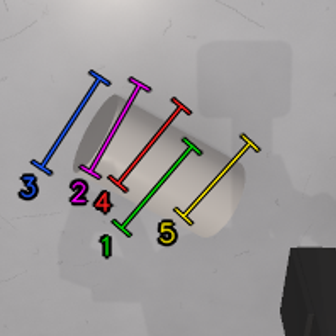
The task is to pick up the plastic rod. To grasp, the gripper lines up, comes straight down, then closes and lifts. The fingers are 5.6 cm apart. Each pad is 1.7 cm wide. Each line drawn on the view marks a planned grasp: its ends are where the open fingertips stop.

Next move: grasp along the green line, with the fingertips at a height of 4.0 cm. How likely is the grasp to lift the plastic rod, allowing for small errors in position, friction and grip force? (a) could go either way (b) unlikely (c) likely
b
